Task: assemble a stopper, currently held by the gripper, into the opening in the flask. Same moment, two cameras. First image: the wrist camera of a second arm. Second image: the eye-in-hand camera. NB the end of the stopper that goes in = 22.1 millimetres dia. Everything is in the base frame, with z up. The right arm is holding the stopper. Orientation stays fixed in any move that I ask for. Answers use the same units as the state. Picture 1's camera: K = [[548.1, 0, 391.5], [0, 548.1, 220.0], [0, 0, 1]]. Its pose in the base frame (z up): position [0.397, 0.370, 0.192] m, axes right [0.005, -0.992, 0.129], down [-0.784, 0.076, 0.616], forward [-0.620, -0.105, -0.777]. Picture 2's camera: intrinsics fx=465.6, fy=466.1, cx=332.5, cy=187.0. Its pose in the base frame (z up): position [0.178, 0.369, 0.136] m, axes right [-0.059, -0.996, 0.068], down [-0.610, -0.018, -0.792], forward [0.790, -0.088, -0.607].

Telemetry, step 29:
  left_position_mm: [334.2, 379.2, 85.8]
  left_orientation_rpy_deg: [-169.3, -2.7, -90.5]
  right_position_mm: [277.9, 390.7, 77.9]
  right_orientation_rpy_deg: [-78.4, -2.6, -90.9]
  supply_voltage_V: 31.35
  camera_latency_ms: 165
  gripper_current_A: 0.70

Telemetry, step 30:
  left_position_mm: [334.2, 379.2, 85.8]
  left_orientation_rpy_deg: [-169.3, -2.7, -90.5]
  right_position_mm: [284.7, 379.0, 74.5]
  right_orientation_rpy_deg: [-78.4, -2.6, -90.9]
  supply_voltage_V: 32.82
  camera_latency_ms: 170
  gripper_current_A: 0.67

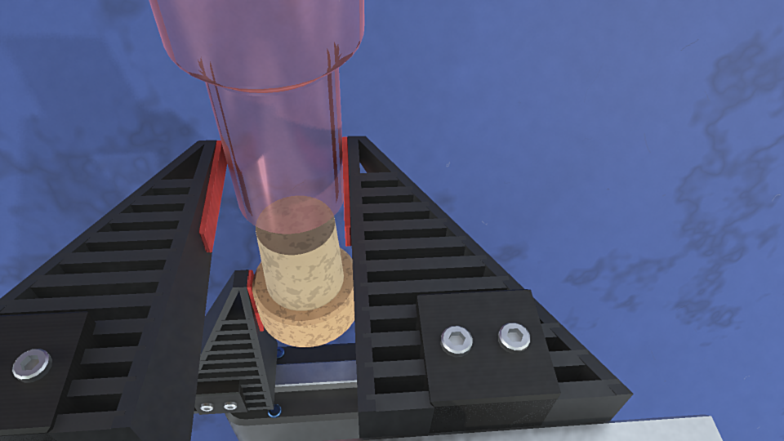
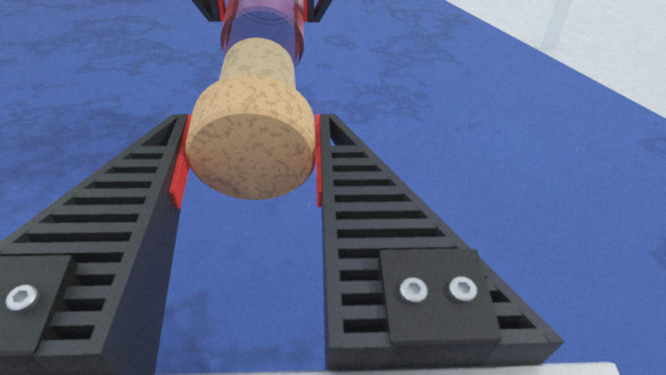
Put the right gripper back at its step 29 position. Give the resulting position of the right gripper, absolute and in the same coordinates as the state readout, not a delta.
[277.9, 390.7, 77.9]

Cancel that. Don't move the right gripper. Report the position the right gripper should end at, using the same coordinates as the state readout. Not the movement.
[284.7, 379.0, 74.5]
